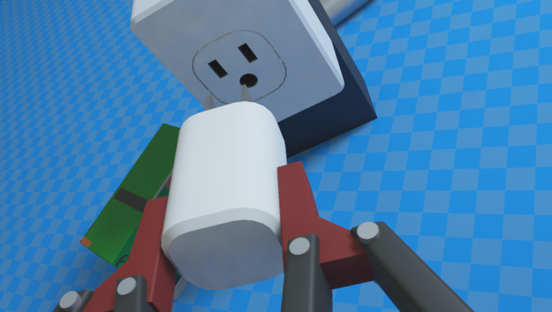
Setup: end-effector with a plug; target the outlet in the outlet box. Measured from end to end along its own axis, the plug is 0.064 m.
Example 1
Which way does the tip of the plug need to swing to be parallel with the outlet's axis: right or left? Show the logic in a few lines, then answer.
Tip at [234, 108]
50 mm back along its center line: [230, 215]
If it were straight, that would be at [245, 229]
The difference has a component of 12.7 px left
At about 3.61 px/mm, that's 12.7 / 3.61 = 3.5 mm
Its back end leans asin(3.5 / 50) = 4° that way, so its tip points right
Final answer: left
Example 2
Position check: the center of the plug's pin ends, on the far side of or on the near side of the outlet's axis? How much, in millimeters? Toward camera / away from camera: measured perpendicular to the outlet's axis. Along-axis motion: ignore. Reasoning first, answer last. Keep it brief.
Tip at [234, 108], outlet at [240, 70]
Gap along the axis ≈ 17.0 mm
Pushed straight in, it lands at [231, 76]
Its miss has a component of 5.4 px to the far side
Scale that way ≈ 2.12 px/mm
Offset = 5.4 / 2.12 = 2.5 mm
Final answer: 2.5 mm to the far side
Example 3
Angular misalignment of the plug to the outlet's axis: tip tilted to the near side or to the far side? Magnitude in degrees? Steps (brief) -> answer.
If it were straight, the plug would be seen about 43° from end-on
It's seen about 36° from end-on
Its back end leans 43 - 36 = 7° to the near side, so its tip points to the far side
Final answer: 7 deg to the far side
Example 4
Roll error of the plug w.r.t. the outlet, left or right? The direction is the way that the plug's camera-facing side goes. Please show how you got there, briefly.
Across its tip, its midline runs from [215, 113] to [253, 102]
Matched to the outlet, that would run from [217, 116] to [251, 99]
So it's rolled about 12° right
Final answer: right
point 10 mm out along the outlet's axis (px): [242, 88]
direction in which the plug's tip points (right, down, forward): [-0.04, -0.65, 0.76]
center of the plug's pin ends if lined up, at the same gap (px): [243, 102]
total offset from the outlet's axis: 4.3 mm
